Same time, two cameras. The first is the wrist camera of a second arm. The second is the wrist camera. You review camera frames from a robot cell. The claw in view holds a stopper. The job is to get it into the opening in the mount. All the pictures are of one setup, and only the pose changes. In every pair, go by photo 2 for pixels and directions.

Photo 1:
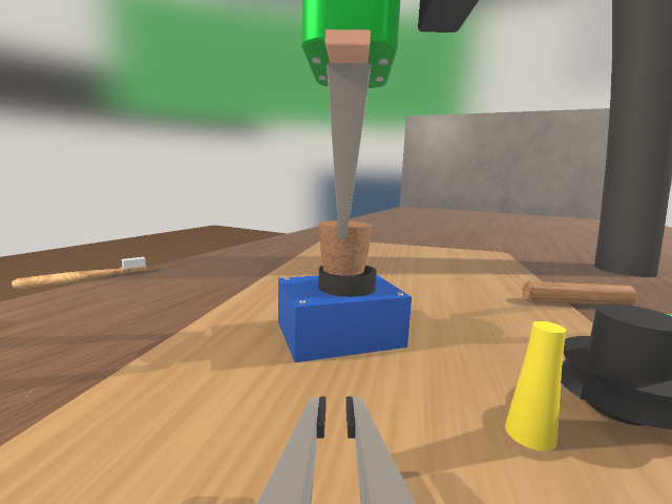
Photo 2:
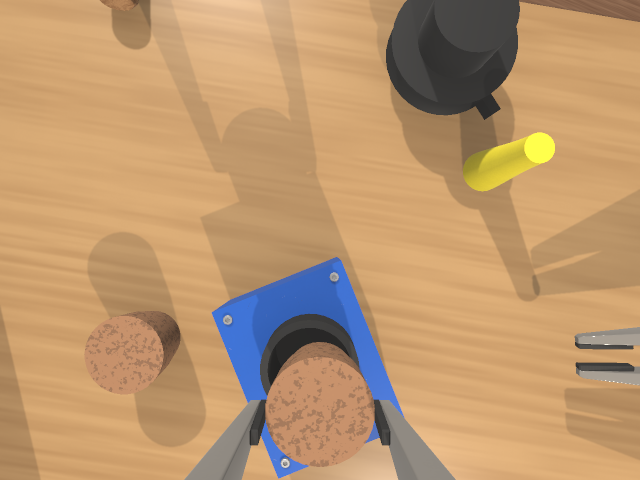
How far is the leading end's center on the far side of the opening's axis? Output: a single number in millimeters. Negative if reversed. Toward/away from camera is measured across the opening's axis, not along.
2
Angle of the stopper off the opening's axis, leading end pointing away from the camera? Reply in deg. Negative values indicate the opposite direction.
0
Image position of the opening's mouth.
(309, 369)
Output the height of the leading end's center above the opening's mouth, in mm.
0

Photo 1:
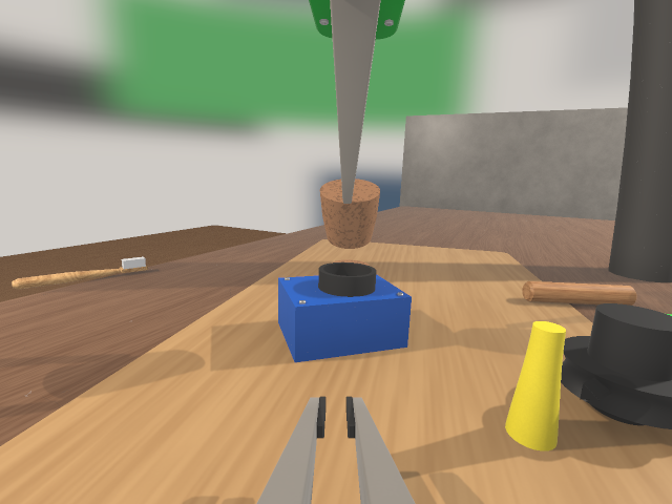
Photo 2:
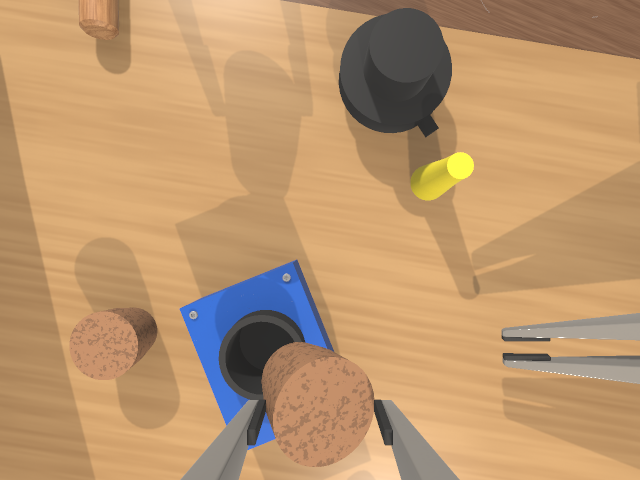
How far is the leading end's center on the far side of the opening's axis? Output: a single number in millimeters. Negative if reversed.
-6
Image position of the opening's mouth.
(261, 358)
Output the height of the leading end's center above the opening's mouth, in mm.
25

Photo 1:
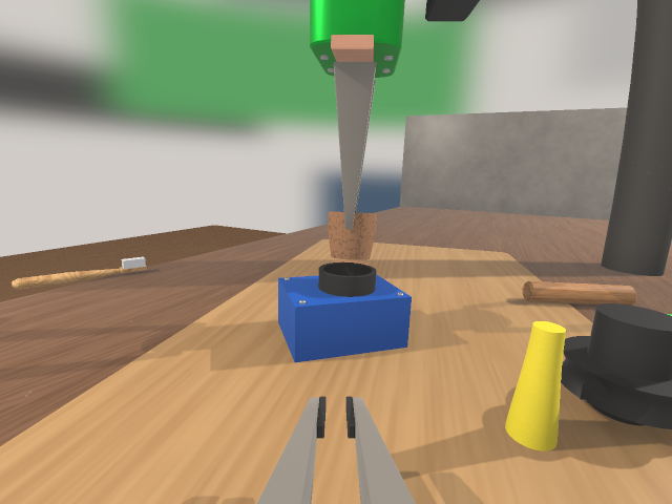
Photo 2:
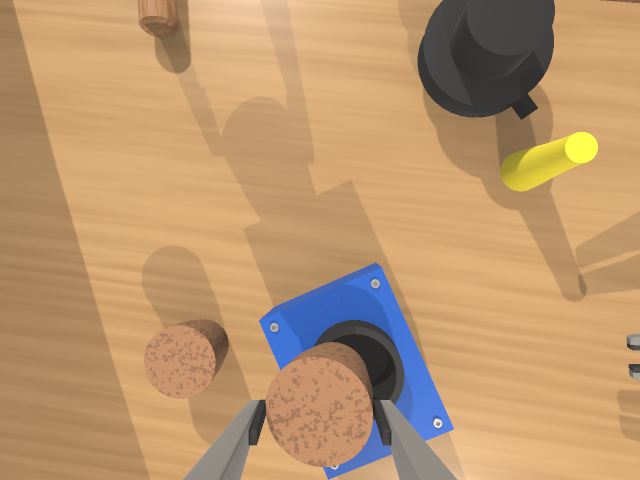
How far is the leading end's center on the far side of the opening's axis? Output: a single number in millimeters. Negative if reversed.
-1
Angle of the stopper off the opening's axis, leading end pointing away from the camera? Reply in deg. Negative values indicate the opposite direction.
0
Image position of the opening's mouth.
(355, 374)
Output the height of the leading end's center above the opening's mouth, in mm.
6

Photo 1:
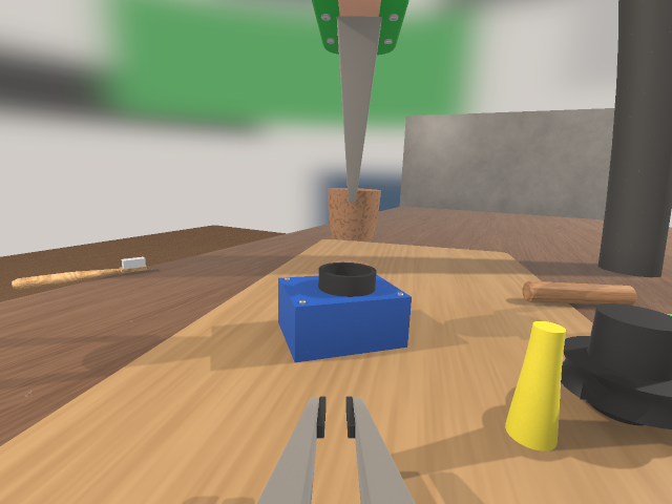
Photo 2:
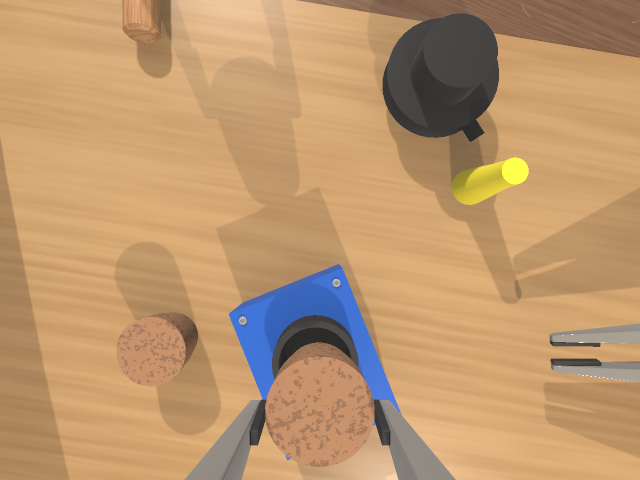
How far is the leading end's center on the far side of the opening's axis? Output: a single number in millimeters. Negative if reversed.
-2
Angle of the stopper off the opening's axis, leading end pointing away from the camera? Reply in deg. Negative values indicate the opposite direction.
0
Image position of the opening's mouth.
(315, 364)
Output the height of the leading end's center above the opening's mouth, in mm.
23
